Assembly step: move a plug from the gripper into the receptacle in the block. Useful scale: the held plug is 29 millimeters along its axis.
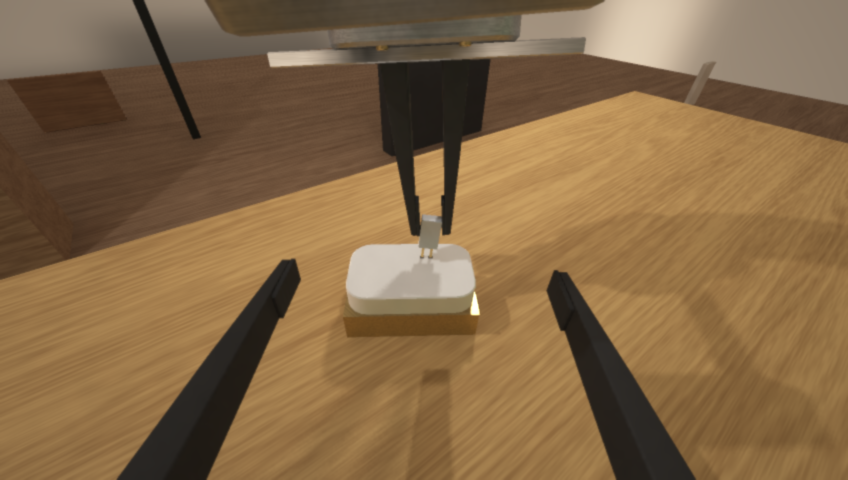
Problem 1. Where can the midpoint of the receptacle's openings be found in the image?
(426,256)
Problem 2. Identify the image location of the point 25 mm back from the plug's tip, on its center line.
(431,223)
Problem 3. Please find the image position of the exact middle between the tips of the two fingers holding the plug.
(431,231)
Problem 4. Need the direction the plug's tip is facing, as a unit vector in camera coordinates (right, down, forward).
[-0.11, 0.77, 0.63]
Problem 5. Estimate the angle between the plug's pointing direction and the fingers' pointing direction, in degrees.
15 deg
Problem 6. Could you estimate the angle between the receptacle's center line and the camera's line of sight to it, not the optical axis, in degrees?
48 deg
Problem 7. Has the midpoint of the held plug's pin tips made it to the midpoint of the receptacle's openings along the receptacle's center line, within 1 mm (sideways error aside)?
yes
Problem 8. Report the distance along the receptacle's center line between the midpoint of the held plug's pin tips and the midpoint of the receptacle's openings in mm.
0.4 mm
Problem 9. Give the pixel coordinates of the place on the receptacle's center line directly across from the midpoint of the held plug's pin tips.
(426,256)
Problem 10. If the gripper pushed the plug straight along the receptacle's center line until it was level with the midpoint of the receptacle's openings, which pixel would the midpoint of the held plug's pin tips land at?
(426,256)
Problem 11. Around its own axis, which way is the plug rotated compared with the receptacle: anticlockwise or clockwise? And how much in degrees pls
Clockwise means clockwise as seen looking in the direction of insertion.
Unclear from this view: probably between 8 deg clockwise and 24 deg anticlockwise. A closer look or another angle would help.
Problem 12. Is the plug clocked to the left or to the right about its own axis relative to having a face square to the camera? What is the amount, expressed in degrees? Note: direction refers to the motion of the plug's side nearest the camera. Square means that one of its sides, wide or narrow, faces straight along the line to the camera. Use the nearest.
Unclear from this view: probably between 4 deg left and 29 deg right. A closer look or another angle would help.
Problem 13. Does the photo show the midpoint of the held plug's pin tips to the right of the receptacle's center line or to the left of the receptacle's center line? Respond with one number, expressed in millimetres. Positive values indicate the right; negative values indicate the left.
0.0
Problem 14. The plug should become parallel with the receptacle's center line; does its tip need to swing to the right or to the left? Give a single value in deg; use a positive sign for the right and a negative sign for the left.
+5
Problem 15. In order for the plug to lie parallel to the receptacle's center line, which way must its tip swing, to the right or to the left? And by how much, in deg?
right, 5 deg
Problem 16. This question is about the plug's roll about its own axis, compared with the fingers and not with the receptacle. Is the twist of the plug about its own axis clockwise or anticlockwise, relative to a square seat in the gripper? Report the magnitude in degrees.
Hard to tell from this view: probably between 23 deg clockwise and 10 deg anticlockwise. A closer look or another angle would help.
